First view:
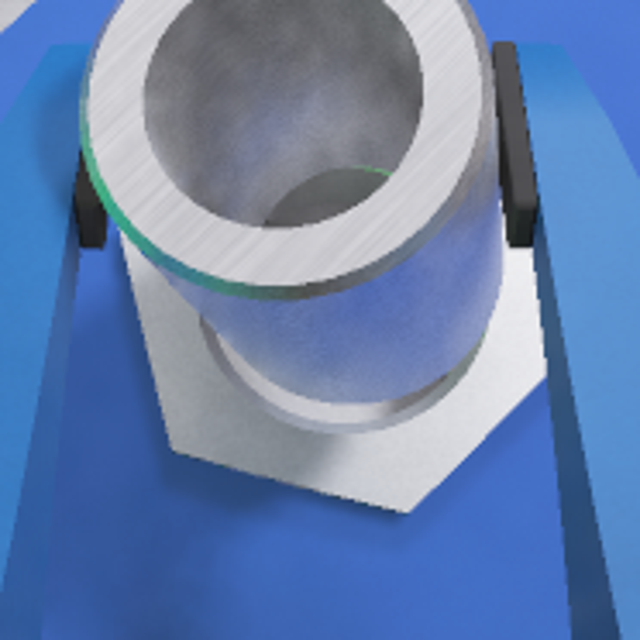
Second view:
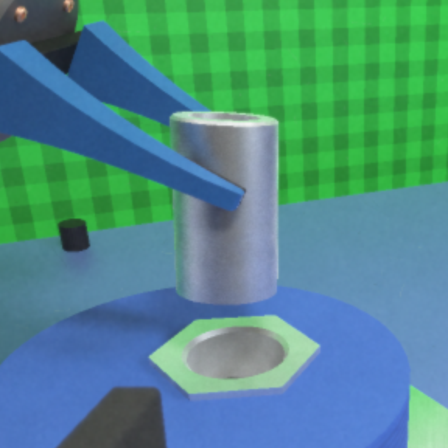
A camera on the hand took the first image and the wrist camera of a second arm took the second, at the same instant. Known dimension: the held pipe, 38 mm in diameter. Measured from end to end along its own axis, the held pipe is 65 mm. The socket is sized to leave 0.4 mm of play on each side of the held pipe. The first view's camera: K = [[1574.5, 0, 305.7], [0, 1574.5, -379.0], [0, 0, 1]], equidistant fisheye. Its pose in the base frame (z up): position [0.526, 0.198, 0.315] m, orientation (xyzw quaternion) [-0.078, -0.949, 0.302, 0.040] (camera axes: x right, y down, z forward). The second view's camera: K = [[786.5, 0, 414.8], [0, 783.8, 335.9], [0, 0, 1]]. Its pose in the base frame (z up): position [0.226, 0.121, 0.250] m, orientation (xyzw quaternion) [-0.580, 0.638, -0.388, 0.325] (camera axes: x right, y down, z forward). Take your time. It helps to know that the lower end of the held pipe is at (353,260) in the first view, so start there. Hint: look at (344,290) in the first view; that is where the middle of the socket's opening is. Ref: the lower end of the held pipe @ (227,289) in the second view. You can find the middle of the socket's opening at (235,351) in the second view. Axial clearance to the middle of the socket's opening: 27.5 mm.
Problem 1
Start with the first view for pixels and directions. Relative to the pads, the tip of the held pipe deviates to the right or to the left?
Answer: right
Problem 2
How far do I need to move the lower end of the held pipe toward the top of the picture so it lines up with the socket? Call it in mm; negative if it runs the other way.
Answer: 1
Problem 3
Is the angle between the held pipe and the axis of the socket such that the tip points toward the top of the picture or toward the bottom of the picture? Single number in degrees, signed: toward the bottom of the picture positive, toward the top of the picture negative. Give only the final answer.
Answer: 1
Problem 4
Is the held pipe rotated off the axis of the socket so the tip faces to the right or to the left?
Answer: right
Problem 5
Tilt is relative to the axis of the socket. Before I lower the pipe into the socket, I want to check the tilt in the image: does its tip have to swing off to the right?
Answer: No
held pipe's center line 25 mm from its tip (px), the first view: (331,209)
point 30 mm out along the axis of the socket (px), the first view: (357,246)
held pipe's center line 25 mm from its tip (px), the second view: (226,225)
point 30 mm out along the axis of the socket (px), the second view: (230,283)
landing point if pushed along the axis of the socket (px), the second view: (232,350)
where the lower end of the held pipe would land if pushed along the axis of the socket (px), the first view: (343,299)
